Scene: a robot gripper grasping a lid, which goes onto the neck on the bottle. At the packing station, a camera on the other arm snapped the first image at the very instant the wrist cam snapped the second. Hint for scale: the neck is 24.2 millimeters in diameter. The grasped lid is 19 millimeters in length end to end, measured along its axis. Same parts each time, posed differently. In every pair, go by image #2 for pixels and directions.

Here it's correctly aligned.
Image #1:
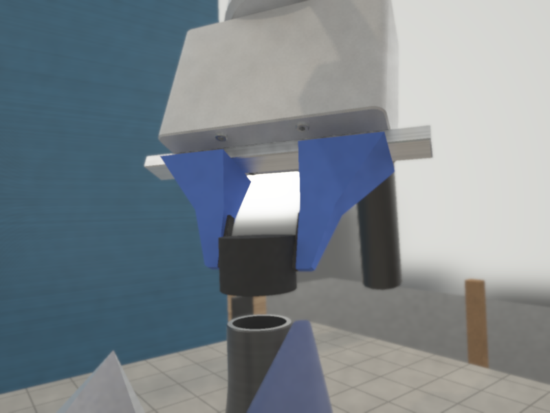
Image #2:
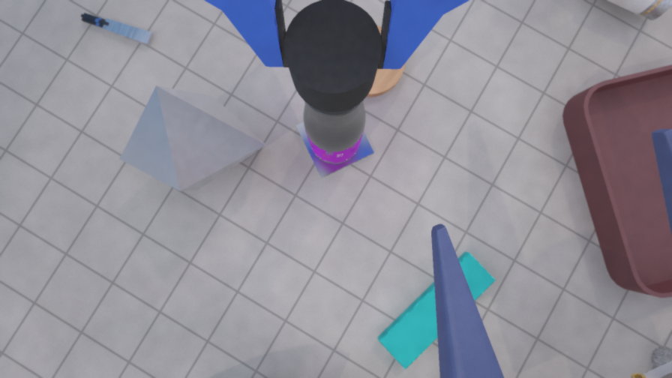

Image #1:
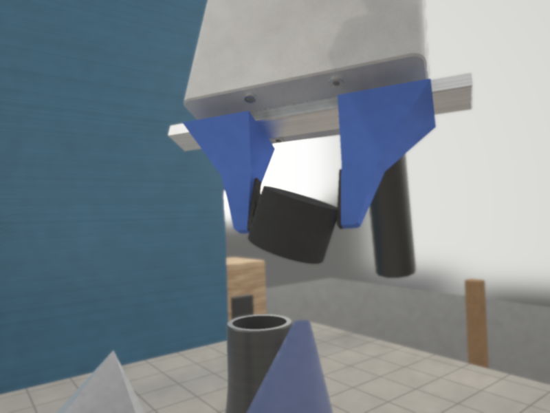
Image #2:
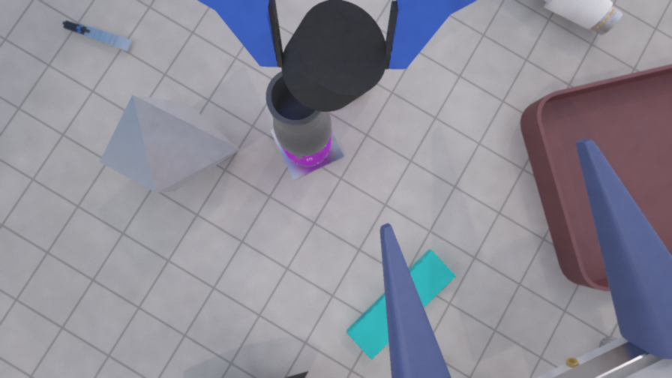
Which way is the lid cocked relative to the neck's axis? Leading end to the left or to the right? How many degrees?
left, 20 degrees
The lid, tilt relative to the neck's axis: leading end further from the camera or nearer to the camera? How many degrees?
further, 4 degrees
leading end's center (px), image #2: (322, 70)

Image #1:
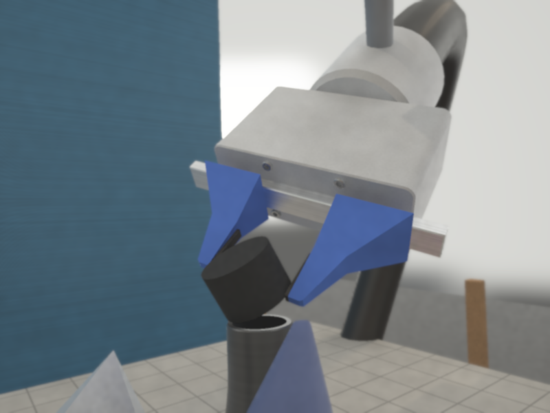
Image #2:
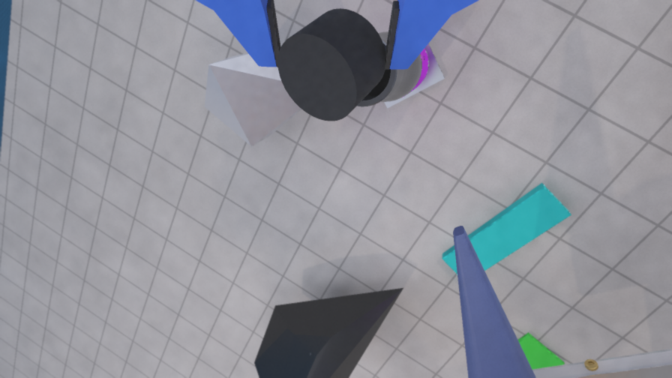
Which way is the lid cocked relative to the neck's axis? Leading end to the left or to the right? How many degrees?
right, 16 degrees
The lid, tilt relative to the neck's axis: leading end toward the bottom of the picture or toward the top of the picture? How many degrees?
up, 24 degrees
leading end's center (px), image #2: (348, 52)
